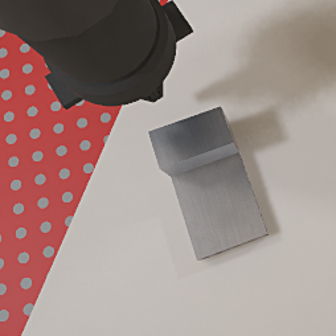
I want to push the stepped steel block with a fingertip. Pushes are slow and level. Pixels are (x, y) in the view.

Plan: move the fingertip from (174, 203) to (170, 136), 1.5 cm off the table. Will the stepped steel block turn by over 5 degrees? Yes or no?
Yes
